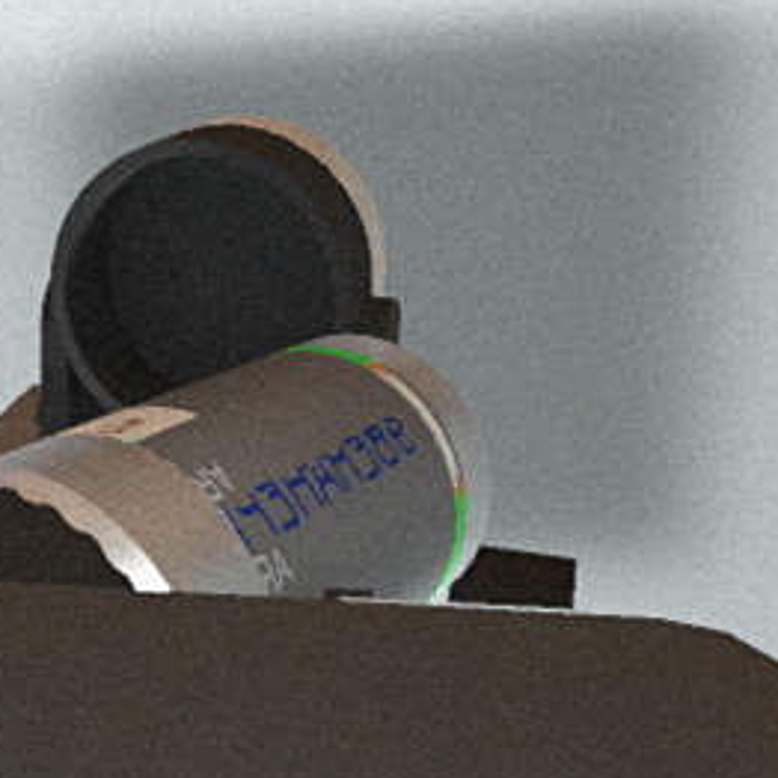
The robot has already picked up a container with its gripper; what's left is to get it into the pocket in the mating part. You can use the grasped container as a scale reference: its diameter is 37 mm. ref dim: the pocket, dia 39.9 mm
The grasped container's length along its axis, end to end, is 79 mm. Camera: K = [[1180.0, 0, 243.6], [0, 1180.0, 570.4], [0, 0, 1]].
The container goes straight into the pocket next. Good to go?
Not yet. Tilt the container's back end 17 deg right and 3 deg toward the bottom of the picture, pivoting on its leading end. Move the container 27.0 mm left and 17.0 mm toward the top of the picture. Then guide it straight in.
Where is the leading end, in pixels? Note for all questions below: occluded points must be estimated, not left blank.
(363, 472)
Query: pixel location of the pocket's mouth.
(196, 304)
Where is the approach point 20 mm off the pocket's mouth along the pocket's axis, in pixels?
(149, 343)
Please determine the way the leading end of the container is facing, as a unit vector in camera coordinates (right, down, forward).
[0.53, -0.33, 0.78]
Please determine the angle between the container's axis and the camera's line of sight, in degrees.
31
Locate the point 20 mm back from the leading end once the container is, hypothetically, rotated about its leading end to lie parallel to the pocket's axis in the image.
(333, 535)
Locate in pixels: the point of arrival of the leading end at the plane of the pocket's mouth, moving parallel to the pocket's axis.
(380, 436)
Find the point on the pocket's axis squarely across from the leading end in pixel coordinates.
(164, 331)
